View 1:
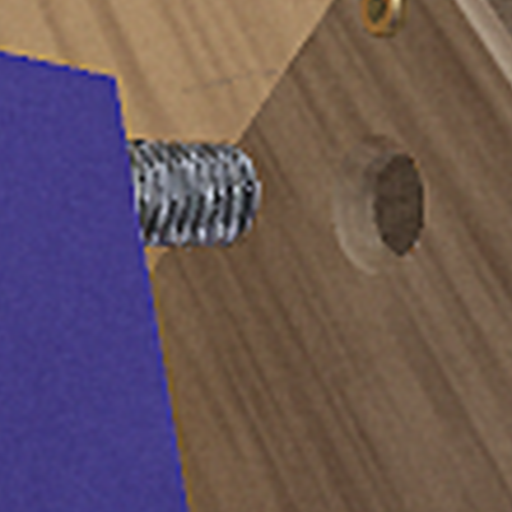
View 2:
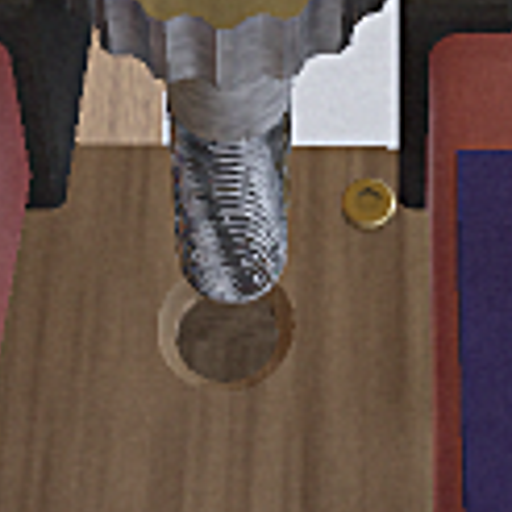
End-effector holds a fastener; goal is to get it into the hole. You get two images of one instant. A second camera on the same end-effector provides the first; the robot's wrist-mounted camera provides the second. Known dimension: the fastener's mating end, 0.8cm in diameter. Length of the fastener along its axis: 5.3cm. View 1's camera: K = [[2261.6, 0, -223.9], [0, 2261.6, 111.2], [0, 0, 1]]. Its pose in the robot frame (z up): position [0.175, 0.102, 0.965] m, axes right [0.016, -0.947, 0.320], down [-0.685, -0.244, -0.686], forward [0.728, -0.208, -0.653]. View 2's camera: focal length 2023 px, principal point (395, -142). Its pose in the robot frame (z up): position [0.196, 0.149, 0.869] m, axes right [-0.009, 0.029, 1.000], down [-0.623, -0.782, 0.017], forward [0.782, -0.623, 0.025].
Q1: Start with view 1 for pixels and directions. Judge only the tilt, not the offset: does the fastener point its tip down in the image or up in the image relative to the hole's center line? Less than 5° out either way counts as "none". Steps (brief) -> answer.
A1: Tip at (227, 195)
10 mm back along its center line: (116, 193)
If it were straight, that would be at (113, 194)
The difference has a component of 1.0 px up in the image
At about 13.88 px/mm, that's 1.0 / 13.88 = 0.1 mm
Its back end leans asin(0.1 / 10) = 1° that way, so its tip points down in the image
So: none
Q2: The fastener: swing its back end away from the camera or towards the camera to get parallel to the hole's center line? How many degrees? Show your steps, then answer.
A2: If it were straight, the fastener would be seen about 54° from end-on
It's seen about 52° from end-on
Its back end leans 54 - 52 = 2° towards the camera, so its tip points away from the camera
So: Away, 2°
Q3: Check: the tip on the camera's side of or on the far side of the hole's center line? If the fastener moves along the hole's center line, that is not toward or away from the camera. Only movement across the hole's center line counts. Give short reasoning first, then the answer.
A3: View 1: tip at (227, 195), hole at (377, 204)
View 2: tip at (232, 254), hole at (226, 325)
Let g be the gap along the axis, d the offset away from view 1's camera, and s the offset downward in view 1
s ≈ -0.6 mm
In view 1 it looks 10.7 mm out along the axis: 0.77 g + 0.64 d = 10.7
In view 2 it looks 1.0 mm across the axis (right is positive): -0.64 d - 0.77 s = 1.0
Solving: g = 14.6 mm, d = -0.8 mm
So: Camera's side
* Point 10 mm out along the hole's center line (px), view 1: (271, 203)
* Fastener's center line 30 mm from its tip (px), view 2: (228, 67)
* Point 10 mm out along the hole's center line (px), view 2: (220, 276)
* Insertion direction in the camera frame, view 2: [-0.03, 0.56, 0.83]
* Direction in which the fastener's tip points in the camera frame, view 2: [-0.06, 0.54, 0.84]
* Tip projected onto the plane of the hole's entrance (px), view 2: (239, 327)
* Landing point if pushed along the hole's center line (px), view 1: (384, 197)
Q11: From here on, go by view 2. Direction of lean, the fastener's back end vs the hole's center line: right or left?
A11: Right
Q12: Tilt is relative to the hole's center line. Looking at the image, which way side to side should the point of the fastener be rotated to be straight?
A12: Right
